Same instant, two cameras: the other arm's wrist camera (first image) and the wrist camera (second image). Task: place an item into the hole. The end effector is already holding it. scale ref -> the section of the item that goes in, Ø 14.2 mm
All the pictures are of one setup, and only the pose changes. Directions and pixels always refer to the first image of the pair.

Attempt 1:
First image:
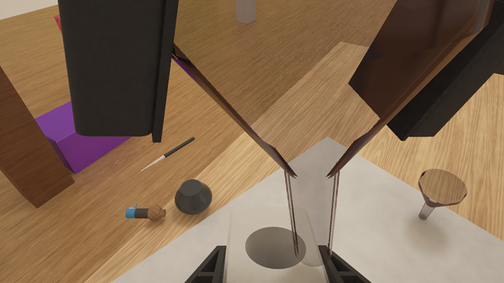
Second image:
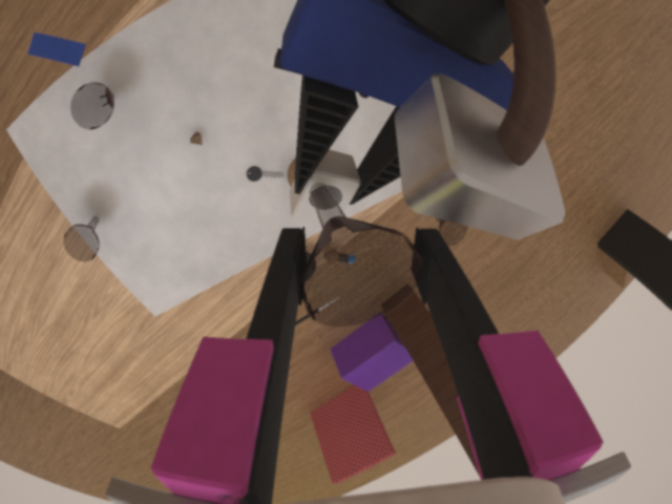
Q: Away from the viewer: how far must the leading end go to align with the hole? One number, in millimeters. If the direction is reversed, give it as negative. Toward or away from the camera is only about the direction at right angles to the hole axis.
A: +9.6
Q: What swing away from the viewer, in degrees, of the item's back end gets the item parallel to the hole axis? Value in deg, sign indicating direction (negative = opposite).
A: +11
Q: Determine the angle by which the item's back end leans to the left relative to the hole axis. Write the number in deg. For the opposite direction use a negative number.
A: +5
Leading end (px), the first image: [312, 250]
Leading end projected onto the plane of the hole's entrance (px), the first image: [310, 270]

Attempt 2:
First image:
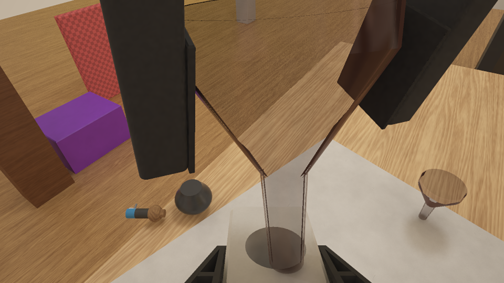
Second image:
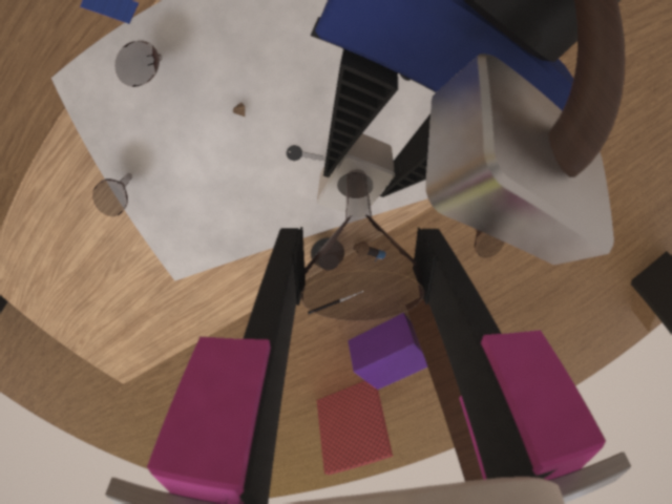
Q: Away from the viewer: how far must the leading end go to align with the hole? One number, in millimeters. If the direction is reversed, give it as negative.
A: +7.4
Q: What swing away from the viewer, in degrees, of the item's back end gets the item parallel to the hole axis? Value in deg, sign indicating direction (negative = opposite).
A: -1
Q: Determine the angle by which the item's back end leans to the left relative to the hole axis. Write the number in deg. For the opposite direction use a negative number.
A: +4
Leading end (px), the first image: [286, 260]
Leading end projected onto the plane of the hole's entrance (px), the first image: [286, 262]

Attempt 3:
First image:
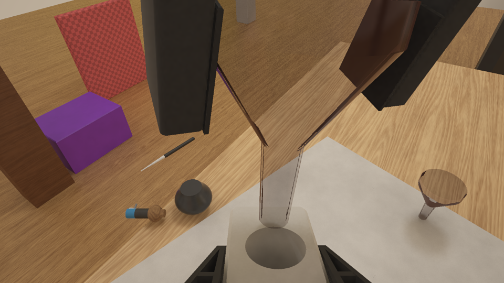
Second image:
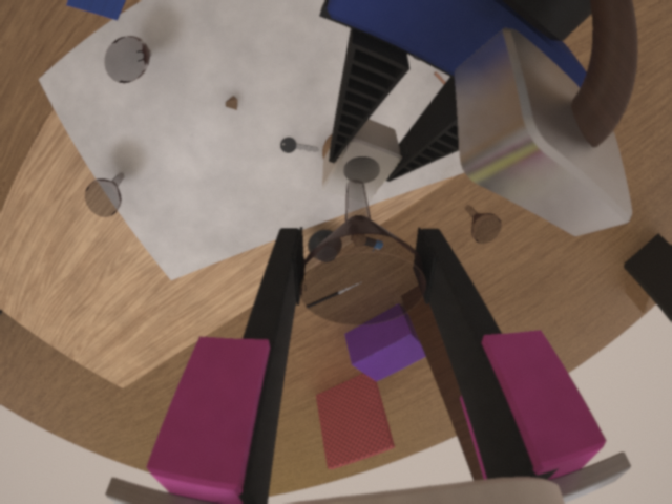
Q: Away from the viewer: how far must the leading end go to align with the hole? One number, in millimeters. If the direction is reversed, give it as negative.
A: -9.2
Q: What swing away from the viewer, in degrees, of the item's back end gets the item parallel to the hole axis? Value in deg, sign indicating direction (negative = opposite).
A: +7
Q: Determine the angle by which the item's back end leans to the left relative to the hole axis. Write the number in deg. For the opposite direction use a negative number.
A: -4
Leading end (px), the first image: [273, 217]
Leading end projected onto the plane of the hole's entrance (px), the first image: [273, 229]

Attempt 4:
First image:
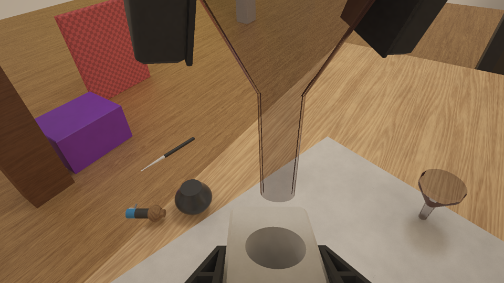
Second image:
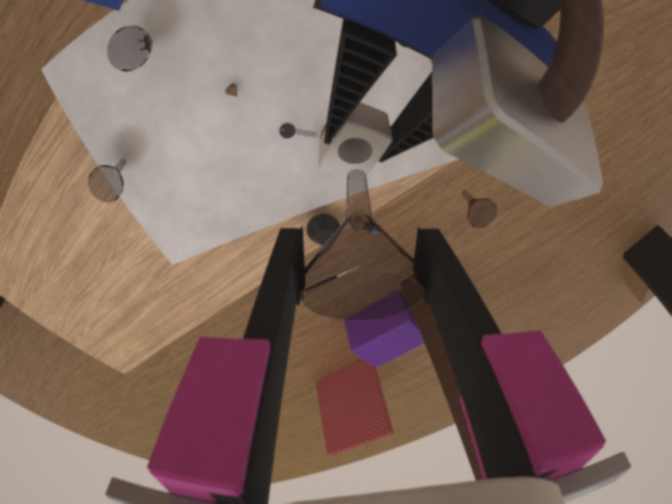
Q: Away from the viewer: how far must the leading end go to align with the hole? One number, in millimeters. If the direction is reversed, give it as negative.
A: 0.0
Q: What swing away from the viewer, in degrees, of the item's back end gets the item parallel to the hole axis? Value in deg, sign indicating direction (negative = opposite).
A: 0
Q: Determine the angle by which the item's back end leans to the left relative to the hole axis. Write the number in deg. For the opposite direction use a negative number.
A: 0
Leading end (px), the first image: [277, 192]
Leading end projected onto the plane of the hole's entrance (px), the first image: [275, 245]

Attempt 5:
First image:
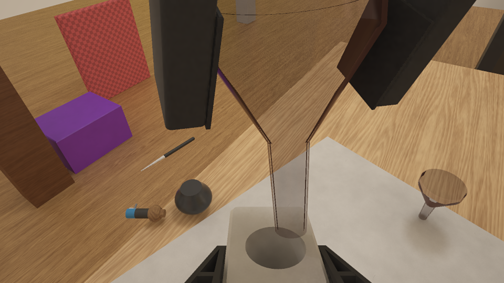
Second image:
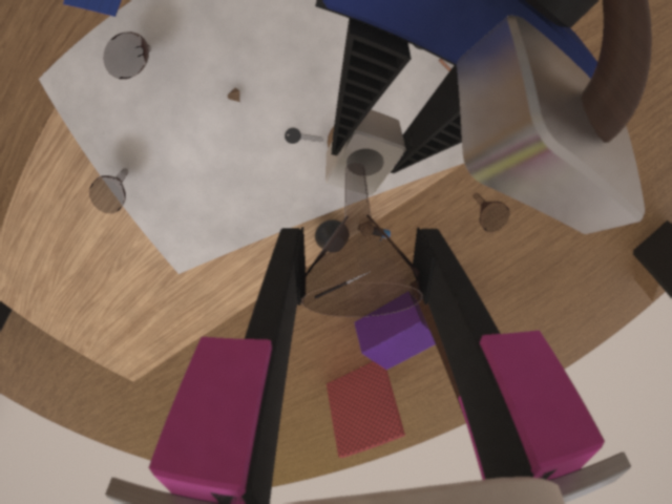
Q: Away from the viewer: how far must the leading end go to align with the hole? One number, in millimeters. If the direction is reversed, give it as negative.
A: -3.3
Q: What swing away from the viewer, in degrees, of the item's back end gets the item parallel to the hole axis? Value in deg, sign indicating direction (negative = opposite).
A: -6
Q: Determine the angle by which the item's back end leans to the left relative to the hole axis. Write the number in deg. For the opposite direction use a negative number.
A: +4
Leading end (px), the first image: [290, 229]
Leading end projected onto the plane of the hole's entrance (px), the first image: [290, 241]

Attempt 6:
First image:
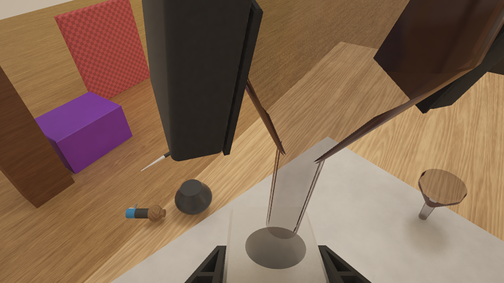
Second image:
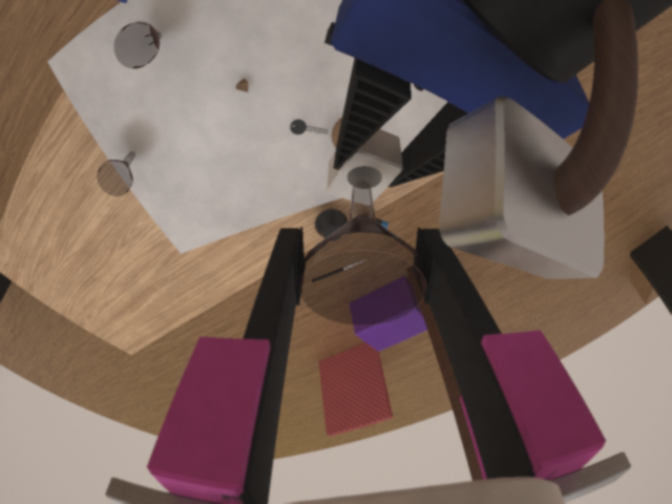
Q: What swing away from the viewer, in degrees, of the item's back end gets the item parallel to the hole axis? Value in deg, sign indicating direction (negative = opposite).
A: +13
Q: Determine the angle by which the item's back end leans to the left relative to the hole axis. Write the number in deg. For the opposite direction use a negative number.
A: -8
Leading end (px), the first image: [282, 225]
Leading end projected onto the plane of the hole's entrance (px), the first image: [281, 246]
